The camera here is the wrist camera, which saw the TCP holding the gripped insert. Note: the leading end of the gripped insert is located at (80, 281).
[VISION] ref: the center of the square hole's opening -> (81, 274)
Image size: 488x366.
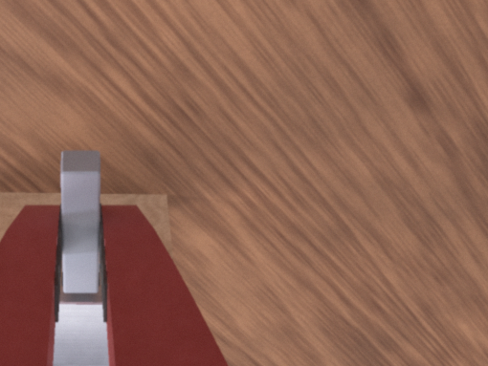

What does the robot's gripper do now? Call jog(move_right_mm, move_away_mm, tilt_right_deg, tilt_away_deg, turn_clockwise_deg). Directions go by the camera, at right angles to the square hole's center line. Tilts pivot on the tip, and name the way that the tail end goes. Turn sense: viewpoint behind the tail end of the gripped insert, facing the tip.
jog(0.0, 5.1, 0, 0, 1)
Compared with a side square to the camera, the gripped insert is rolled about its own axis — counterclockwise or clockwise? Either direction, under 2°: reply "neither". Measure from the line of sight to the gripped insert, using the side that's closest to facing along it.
neither
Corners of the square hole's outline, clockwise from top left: (62, 260), (100, 261), (99, 288), (61, 287)
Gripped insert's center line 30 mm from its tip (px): (80, 169)
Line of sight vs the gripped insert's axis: 44.8°
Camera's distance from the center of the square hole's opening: 17.2 cm
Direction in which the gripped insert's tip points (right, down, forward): [0.00, 0.77, 0.64]
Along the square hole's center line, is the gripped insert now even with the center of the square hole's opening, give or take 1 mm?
No
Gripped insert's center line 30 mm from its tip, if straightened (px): (80, 169)
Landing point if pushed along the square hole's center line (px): (80, 290)
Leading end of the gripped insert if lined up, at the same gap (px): (81, 265)
